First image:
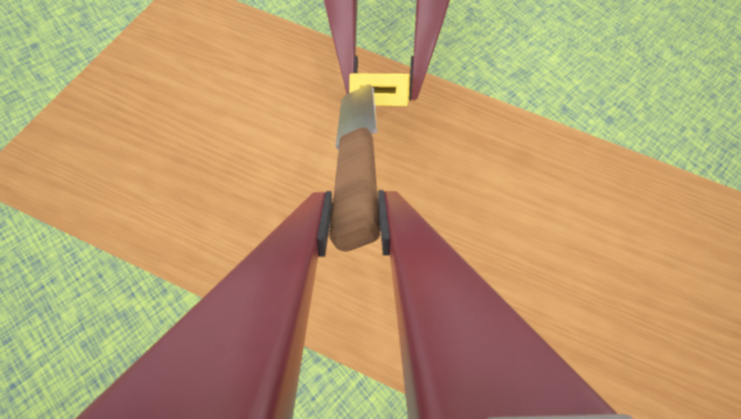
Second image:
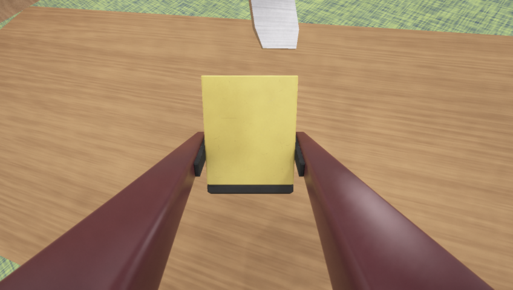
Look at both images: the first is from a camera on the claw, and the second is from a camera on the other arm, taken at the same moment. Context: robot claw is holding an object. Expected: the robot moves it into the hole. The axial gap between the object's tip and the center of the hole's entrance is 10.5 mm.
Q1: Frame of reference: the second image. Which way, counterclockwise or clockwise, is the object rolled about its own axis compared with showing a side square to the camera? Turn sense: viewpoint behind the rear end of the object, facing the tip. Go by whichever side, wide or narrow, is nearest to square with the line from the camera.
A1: counterclockwise
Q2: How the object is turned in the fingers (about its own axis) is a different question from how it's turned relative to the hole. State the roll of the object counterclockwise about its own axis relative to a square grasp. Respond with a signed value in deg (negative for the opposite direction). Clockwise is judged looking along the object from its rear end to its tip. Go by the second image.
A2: +25.1
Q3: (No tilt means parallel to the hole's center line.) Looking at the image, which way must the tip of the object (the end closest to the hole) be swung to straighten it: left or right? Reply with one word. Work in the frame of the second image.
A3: left
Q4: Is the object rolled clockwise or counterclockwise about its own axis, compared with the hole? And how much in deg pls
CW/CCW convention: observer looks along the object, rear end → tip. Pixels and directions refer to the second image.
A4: counterclockwise, 25.1°
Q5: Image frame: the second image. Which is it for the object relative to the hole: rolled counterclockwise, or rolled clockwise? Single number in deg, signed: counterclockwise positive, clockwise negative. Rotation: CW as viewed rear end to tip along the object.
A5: +25.1
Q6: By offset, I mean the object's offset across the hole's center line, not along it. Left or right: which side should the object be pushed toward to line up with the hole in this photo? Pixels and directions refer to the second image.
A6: left
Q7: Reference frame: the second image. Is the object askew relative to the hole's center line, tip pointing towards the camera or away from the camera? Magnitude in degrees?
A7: towards, 13.9°
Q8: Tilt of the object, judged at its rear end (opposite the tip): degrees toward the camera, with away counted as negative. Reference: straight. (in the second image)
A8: -13.9°
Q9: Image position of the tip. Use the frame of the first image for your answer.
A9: [357, 90]
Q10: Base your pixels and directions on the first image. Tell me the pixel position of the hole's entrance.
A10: [378, 90]
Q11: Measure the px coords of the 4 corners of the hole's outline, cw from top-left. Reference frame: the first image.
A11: [361, 86], [396, 86], [395, 93], [361, 93]
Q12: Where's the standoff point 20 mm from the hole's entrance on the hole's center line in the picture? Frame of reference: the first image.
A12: [374, 91]
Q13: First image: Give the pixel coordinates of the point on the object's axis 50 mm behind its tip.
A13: [356, 119]
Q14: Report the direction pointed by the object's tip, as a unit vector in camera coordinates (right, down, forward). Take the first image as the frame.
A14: [-0.02, -0.57, 0.82]
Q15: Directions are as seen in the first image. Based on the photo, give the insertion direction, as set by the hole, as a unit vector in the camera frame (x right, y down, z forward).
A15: [0.12, -0.35, 0.93]
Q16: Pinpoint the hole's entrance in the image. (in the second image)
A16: [250, 75]
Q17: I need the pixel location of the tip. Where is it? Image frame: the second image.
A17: [279, 48]
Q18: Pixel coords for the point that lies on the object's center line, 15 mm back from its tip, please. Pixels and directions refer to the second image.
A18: [274, 12]
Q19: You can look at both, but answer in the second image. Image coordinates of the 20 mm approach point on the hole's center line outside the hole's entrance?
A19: [249, 23]
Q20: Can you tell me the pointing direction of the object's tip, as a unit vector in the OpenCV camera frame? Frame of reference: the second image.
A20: [0.15, 0.99, 0.02]
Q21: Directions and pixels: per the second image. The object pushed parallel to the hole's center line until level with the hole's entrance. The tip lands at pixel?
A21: [278, 75]
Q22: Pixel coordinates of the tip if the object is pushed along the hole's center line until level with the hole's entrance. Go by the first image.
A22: [359, 89]
